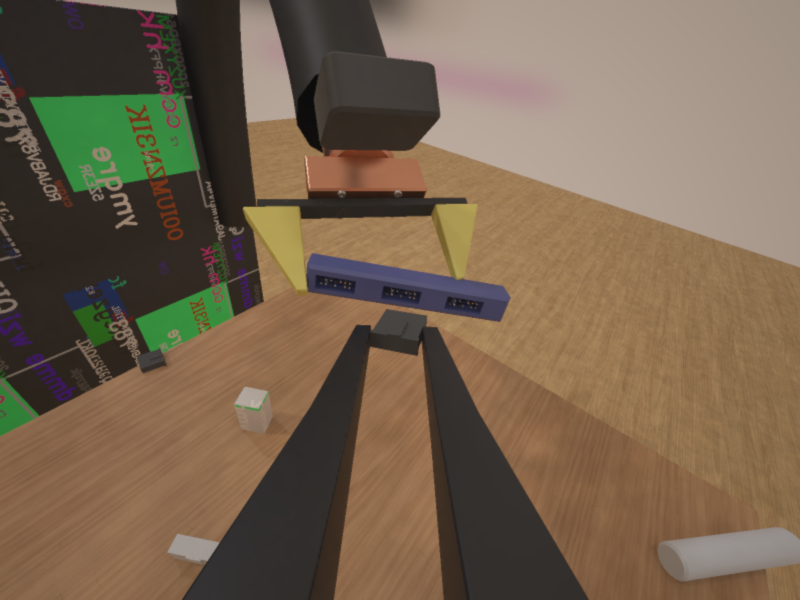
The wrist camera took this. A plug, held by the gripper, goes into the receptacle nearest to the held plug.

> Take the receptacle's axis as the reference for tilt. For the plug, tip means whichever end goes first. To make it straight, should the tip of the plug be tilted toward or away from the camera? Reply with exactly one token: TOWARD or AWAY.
TOWARD
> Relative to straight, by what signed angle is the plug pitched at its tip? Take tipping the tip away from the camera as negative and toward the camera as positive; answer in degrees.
-3.4°
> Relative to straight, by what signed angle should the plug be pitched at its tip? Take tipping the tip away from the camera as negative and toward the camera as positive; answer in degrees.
+3.4°
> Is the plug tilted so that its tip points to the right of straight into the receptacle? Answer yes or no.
yes
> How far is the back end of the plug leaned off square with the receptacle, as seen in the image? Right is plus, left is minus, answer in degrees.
-18.2°
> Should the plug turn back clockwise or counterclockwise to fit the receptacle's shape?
clockwise
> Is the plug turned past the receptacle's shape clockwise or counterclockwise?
counterclockwise
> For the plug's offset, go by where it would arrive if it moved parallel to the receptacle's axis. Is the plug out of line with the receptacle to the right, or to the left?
right
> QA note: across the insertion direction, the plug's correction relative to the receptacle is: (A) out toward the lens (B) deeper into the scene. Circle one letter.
A
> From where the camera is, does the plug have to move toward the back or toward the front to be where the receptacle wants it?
front
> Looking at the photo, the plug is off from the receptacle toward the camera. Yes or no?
No
